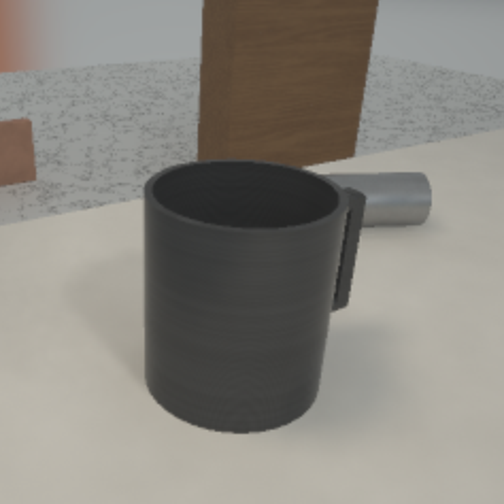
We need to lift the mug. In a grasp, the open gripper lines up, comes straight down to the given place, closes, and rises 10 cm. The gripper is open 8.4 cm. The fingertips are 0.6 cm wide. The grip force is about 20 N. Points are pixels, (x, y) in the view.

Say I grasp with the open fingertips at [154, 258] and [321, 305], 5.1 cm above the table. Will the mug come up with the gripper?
No
